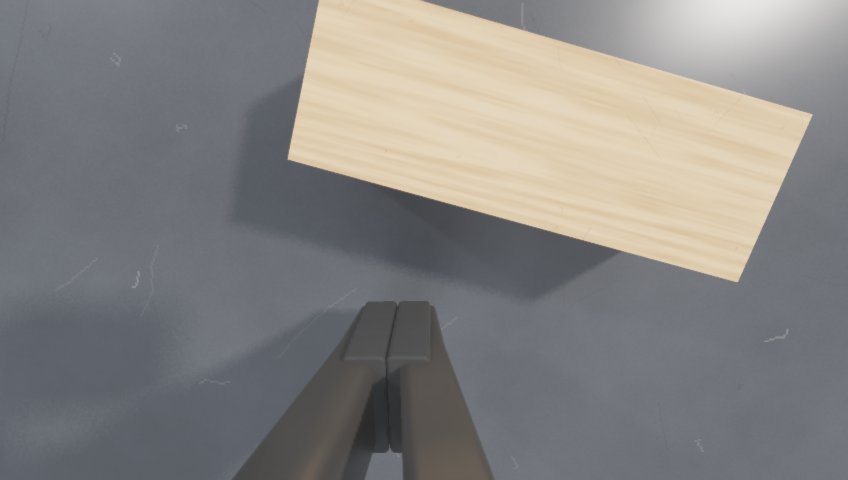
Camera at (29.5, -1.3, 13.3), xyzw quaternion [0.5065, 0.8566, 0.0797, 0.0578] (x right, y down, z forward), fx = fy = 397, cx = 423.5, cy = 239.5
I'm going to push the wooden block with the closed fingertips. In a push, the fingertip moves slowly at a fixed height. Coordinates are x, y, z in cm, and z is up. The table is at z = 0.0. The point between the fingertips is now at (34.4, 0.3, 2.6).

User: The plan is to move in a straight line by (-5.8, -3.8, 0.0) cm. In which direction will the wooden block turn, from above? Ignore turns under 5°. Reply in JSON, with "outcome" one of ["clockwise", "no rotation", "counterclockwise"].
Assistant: {"outcome": "clockwise"}

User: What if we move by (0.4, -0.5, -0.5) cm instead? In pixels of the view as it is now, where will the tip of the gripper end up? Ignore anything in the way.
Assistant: (380, 335)

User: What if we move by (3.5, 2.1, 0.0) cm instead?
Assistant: (405, 461)
